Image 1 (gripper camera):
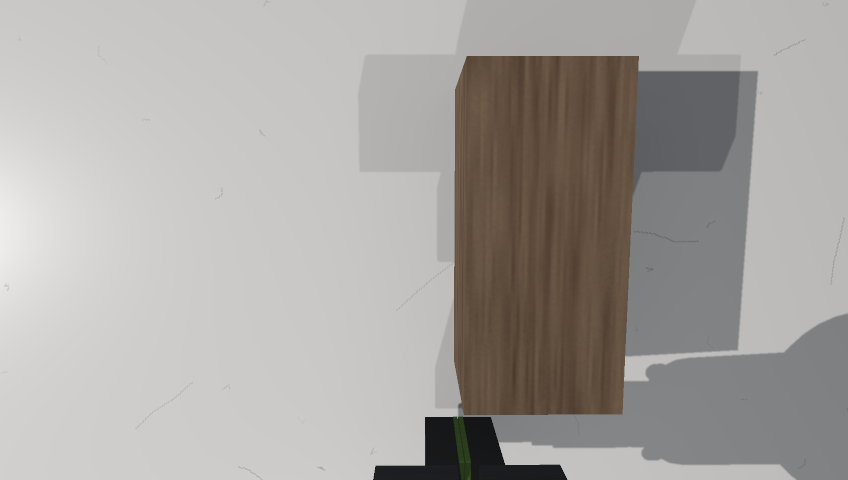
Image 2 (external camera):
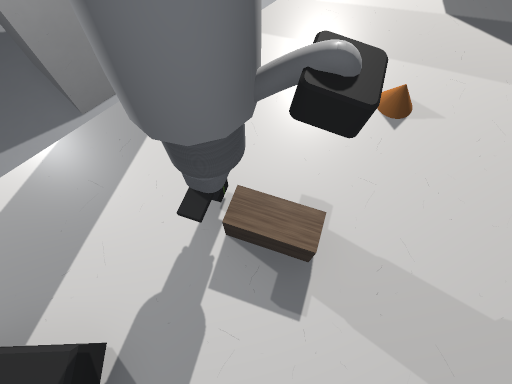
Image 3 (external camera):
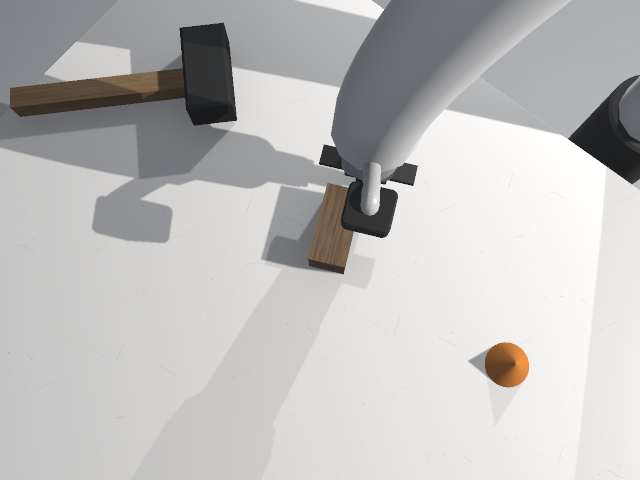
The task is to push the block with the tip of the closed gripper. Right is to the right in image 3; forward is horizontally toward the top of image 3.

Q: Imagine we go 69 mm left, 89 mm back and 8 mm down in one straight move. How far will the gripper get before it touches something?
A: About 13 mm
